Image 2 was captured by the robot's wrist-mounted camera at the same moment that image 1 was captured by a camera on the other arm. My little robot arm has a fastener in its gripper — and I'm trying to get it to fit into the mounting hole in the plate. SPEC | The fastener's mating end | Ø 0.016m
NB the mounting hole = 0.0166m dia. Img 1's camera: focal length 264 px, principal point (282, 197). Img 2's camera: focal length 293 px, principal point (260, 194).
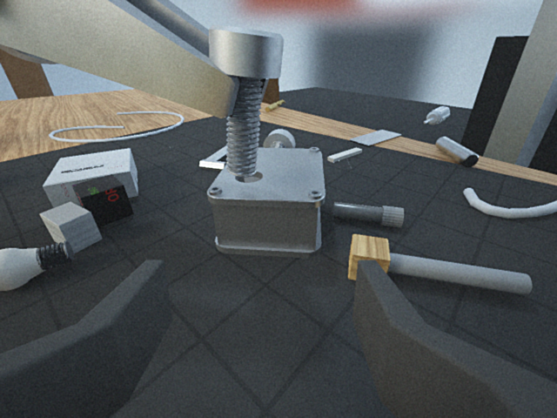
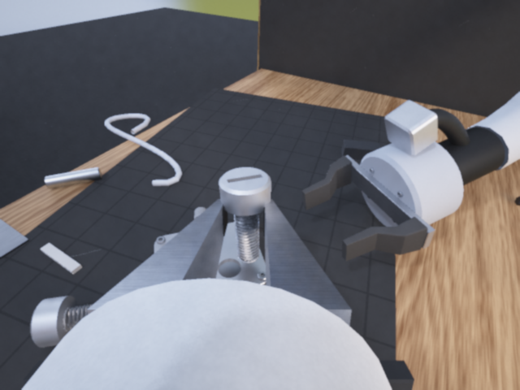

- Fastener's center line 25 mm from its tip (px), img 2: (247, 227)
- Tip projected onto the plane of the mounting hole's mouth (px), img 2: (248, 263)
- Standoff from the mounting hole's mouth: 10.0 mm
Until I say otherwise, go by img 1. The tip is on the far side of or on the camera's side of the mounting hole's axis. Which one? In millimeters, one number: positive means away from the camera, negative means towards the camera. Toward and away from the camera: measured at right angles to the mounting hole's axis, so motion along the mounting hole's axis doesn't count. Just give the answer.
-13.3
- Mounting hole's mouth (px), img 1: (249, 176)
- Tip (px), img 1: (241, 170)
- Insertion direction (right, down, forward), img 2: [-0.03, 0.76, 0.65]
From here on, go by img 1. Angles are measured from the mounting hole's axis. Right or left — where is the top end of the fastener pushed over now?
It is pushed over to the right.
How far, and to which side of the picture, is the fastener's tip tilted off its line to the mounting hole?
7° to the left
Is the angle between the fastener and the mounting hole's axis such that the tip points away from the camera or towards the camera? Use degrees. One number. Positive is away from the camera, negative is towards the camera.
2
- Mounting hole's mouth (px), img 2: (229, 267)
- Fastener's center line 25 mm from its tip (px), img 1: (243, 122)
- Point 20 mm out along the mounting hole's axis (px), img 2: (228, 250)
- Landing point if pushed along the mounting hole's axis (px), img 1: (243, 187)
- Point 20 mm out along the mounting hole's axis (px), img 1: (246, 143)
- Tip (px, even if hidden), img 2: (248, 255)
